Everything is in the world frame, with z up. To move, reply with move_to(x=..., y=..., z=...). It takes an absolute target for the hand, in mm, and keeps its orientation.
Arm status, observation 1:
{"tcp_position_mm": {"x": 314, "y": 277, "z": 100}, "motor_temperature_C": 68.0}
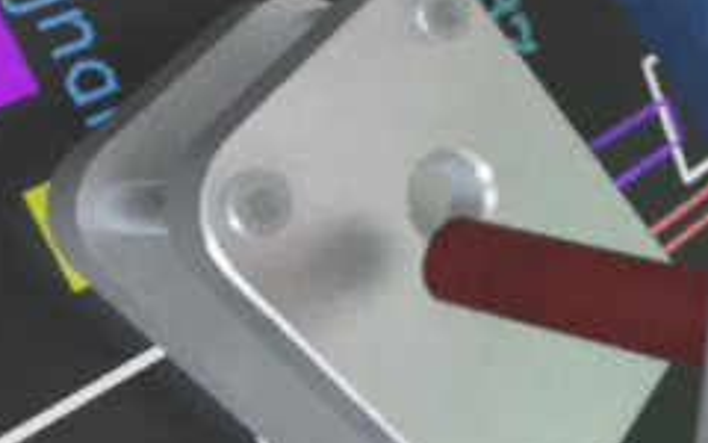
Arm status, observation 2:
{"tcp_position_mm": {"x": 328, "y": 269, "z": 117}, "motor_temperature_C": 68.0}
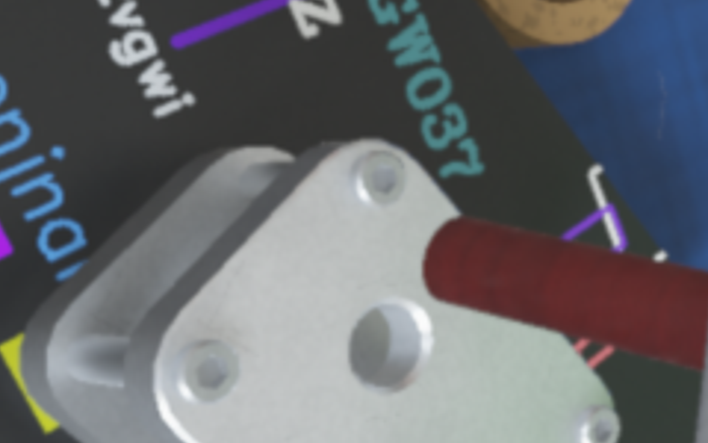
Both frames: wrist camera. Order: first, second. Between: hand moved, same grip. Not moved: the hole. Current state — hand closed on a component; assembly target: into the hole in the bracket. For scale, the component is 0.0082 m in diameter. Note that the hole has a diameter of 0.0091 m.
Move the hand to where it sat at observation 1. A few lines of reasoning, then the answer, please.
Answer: Now at {"x": 328, "y": 269, "z": 117}
Move by {"x": -14, "y": 8, "z": -17}
x: 328 - 14 = 314
y: 269 + 8 = 277
z: 117 - 17 = 100
Final answer: move_to(x=314, y=277, z=100)
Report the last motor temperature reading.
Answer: 68.0 C
